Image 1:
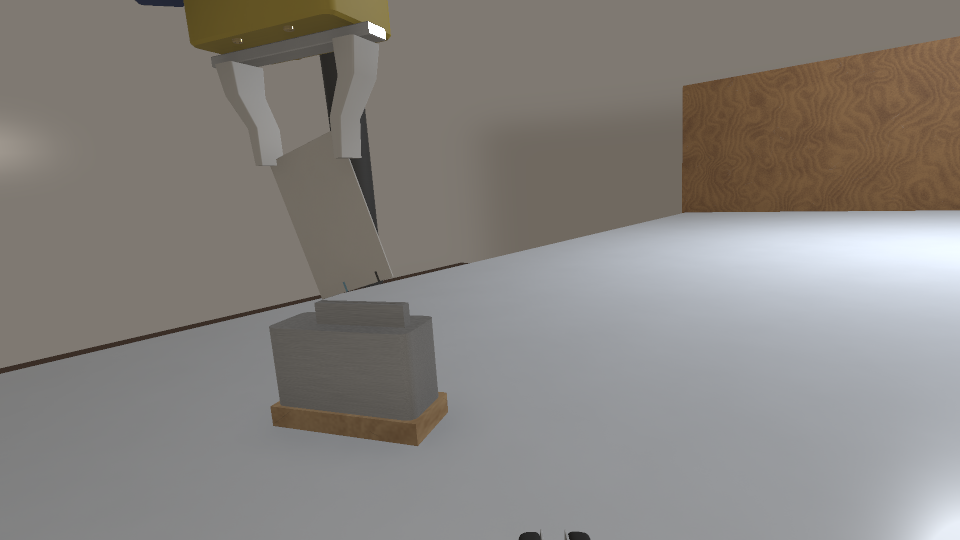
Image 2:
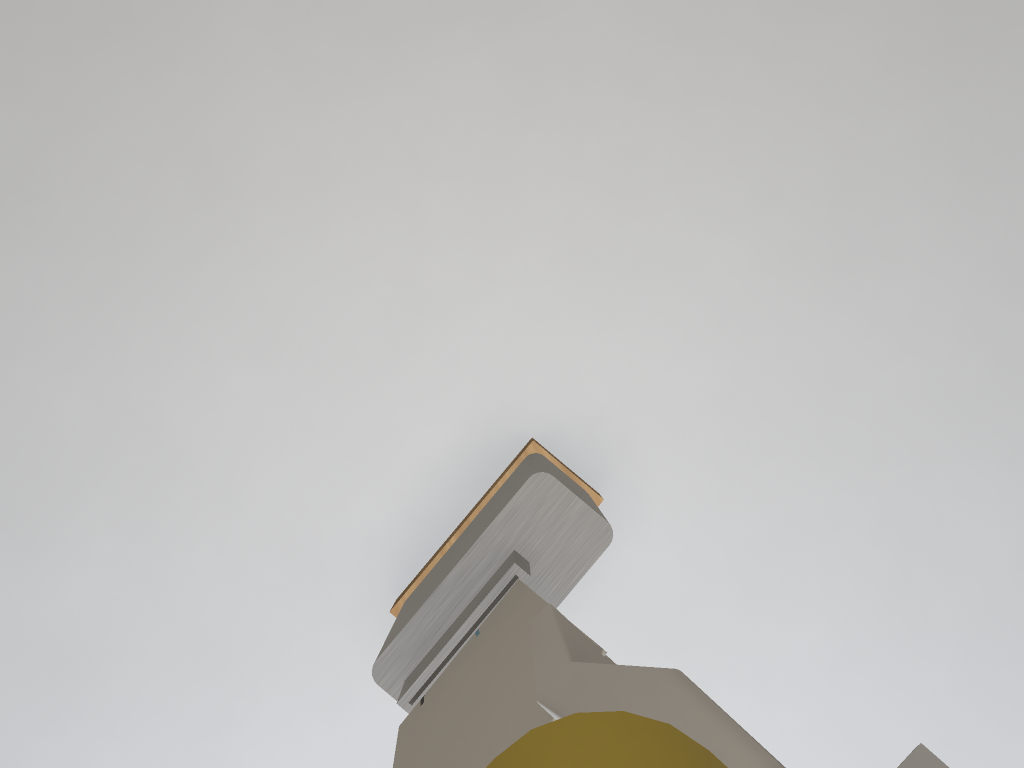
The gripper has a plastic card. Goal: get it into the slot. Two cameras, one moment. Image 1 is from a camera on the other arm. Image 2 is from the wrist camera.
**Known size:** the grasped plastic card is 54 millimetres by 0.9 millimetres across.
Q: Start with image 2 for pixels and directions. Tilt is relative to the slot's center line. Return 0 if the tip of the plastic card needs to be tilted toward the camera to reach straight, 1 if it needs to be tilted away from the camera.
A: 0
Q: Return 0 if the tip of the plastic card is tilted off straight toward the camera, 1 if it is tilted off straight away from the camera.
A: 1
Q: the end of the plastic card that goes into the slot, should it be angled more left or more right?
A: right
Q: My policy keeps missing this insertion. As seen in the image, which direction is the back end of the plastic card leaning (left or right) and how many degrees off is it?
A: Right, 6 degrees
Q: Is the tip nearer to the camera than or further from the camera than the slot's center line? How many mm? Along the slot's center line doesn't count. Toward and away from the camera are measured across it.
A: nearer, 1 mm
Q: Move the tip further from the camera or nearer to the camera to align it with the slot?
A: further
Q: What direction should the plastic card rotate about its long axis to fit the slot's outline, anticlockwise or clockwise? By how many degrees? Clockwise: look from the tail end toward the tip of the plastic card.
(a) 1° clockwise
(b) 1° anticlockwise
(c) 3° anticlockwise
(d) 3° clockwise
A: c
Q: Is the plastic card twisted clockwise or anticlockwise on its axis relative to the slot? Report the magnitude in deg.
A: clockwise, 3°
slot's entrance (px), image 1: [360, 302]
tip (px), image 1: [356, 288]
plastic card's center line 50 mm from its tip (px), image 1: [325, 206]
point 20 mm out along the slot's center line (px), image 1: [356, 268]
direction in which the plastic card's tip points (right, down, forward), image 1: [0.33, 0.94, 0.10]
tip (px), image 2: [462, 650]
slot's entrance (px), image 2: [463, 639]
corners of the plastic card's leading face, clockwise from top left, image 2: [515, 582], [517, 584], [404, 723], [402, 721]
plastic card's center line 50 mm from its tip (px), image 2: [475, 711]
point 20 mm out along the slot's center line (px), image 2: [457, 674]
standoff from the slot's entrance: 8 mm
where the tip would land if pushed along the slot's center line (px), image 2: [465, 636]
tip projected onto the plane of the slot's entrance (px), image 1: [358, 302]
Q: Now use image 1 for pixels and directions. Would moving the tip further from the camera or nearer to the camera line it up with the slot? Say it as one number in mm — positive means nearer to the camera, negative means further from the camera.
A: 0
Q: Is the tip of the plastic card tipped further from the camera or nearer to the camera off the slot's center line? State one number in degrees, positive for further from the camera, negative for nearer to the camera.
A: -8
